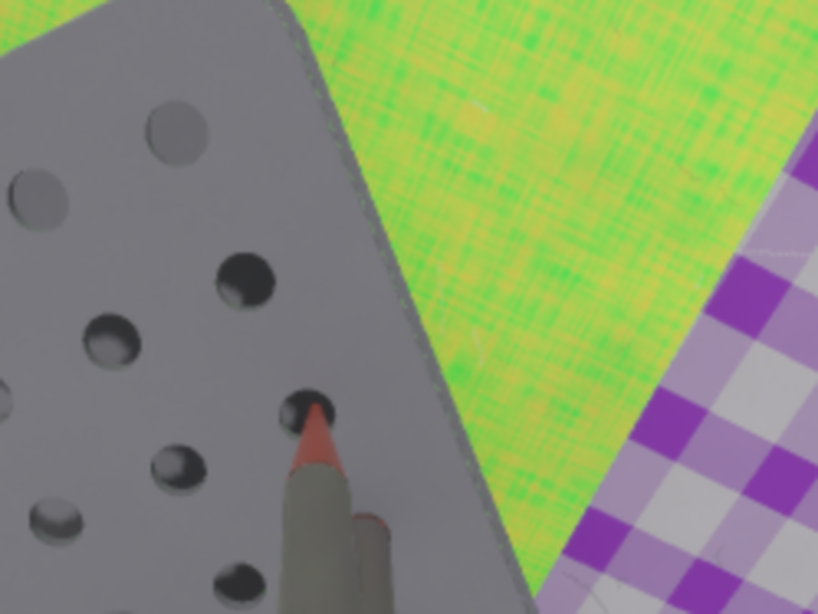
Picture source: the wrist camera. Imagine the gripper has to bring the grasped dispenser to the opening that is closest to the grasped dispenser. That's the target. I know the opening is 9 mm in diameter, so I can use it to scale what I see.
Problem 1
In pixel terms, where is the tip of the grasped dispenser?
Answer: (315, 408)

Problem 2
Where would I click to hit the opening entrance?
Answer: (307, 416)

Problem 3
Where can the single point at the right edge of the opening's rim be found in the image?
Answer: (335, 418)

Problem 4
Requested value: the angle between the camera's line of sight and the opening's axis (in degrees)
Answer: 18

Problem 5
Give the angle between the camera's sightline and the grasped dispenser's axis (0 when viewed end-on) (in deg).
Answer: 17

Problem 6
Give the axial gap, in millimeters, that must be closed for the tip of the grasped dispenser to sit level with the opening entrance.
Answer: 1 mm

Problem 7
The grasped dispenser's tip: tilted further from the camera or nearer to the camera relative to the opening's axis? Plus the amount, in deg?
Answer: 1° further

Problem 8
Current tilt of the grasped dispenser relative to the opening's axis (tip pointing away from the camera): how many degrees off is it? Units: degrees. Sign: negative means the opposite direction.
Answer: +1

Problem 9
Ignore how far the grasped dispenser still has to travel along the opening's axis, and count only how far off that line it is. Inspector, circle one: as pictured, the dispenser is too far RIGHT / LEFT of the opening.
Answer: Right

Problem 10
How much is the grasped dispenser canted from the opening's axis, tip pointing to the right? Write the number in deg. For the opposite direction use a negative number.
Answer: -1

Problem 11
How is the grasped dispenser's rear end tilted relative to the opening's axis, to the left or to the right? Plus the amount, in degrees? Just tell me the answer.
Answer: 1° right
